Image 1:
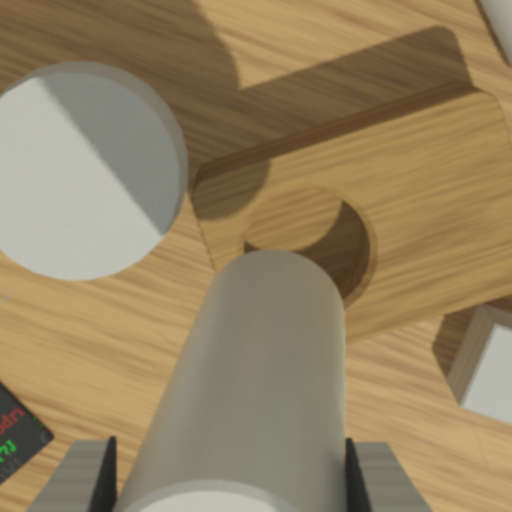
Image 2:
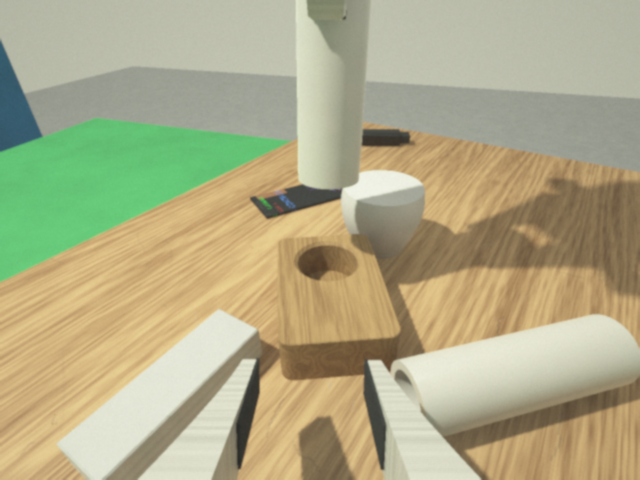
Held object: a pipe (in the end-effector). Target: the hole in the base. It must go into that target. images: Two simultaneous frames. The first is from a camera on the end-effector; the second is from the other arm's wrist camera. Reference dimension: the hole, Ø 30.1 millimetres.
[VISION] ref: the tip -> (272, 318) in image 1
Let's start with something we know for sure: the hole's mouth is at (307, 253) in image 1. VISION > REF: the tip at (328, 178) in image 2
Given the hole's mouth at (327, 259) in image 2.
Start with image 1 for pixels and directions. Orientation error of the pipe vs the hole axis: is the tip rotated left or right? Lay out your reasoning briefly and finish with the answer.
Tip at (272, 318)
50 mm back along its center line: (248, 438)
If it were straight, that would be at (285, 439)
The difference has a component of 36.4 px left
At about 6.93 px/mm, that's 36.4 / 6.93 = 5.3 mm
Its tail end leans asin(5.3 / 50) = 6° that way, so its tip points right
Answer: Right
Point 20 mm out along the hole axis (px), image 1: (314, 279)
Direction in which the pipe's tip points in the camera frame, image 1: [0.10, -0.19, 0.98]
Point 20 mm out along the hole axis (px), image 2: (327, 225)
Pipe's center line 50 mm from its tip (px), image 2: (331, 57)
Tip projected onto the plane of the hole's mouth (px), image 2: (328, 248)
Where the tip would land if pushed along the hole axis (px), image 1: (266, 259)
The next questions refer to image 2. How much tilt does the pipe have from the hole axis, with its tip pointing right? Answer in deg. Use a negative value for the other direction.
-1
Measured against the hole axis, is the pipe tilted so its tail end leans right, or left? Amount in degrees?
Right, 1°
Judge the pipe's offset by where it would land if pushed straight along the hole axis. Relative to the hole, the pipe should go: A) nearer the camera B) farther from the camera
A
